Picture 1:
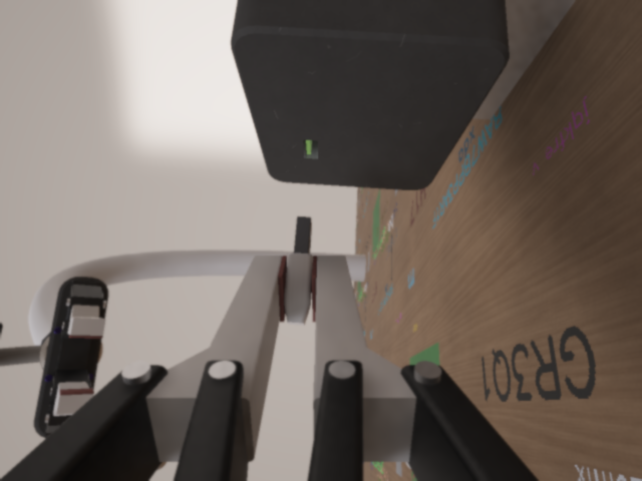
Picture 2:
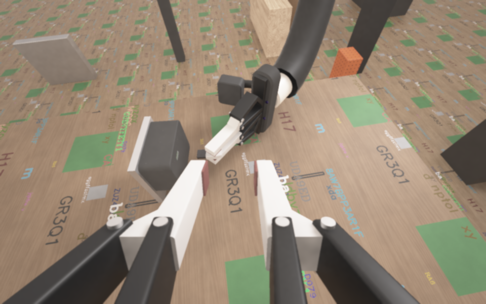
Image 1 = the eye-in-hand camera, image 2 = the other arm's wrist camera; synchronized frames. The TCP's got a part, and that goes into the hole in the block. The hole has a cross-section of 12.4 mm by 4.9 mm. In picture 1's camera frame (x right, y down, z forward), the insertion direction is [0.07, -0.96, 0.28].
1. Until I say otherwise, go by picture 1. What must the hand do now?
It's lined up and straight, so push it straight in.
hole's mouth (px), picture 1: (310,149)
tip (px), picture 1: (304,222)
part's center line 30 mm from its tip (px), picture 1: (296,316)
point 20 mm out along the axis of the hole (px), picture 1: (306,204)
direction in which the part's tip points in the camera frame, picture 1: [0.07, -0.96, 0.28]
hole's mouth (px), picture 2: (177,155)
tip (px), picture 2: (197,154)
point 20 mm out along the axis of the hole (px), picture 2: (192,154)
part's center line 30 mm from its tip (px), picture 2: (220,153)
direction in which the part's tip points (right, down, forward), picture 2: [-1.00, 0.06, 0.01]
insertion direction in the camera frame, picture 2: [-1.00, 0.06, 0.01]
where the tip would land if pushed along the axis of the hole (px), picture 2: (177,155)
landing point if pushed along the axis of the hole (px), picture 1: (311,149)
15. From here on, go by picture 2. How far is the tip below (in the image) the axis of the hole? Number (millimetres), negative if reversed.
+0.1
